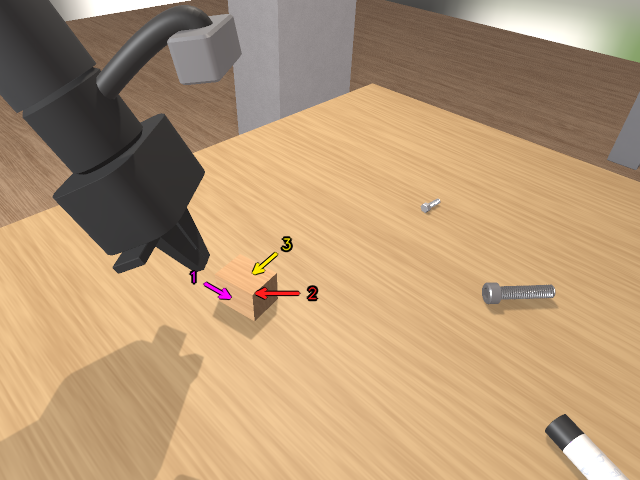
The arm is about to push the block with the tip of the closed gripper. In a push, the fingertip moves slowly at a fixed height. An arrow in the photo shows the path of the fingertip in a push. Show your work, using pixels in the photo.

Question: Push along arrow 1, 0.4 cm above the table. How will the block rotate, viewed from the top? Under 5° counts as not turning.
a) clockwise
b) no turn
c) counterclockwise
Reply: Center of mass: [247, 287]
Path: [205, 283] to [229, 297]
Looking along the push, its line passes 1.0 cm right of the center of mass.
Pushing on the right turns it counterclockwise.
Answer: c
